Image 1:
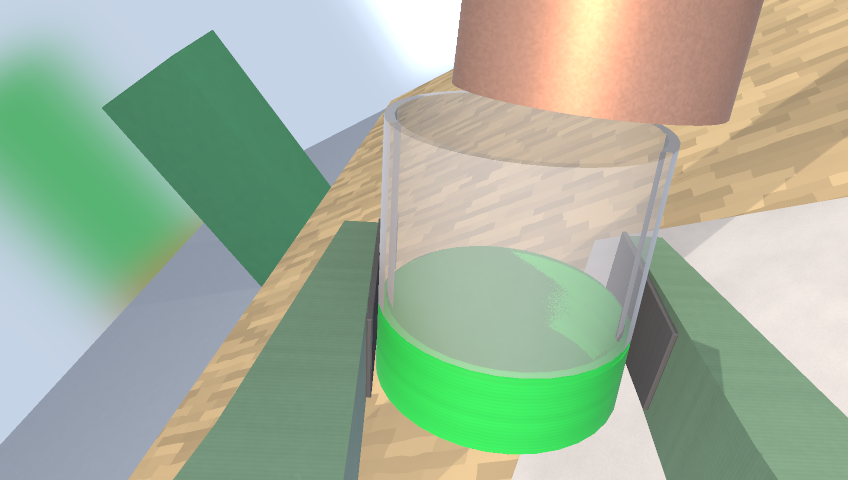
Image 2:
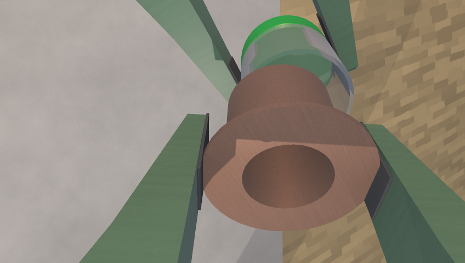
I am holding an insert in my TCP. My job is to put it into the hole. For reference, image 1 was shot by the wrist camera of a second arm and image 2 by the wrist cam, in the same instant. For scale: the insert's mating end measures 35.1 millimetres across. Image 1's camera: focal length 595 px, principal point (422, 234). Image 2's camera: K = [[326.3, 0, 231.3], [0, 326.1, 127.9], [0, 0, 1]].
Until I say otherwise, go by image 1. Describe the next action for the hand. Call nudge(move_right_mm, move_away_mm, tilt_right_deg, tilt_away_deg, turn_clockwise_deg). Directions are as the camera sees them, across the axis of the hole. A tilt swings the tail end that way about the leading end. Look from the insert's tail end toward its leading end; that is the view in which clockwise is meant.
nudge(-6.9, 1.2, -1, -4, 0)
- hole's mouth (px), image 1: (528, 120)
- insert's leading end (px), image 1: (584, 96)
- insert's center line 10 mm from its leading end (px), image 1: (600, 16)
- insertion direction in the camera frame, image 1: [-0.06, 0.90, 0.42]
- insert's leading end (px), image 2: (278, 110)
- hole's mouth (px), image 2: (296, 102)
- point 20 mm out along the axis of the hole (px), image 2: (305, 134)
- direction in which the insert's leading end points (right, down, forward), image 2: [0.03, -0.62, 0.79]
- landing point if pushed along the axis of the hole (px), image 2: (277, 104)
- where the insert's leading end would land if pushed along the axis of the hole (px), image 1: (578, 128)
